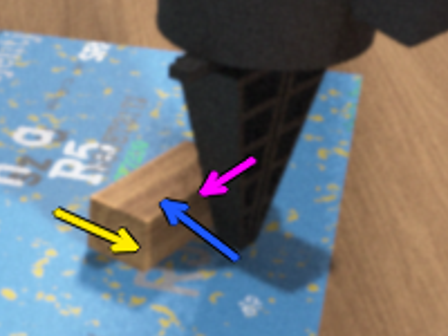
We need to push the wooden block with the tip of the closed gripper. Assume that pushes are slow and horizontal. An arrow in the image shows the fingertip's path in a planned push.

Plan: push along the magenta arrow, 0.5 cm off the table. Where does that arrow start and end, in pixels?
From [252, 160] to [204, 191]

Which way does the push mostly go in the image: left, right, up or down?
left

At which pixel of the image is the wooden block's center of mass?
[166, 203]

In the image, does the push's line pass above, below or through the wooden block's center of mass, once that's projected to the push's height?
Through it

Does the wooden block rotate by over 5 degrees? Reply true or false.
false
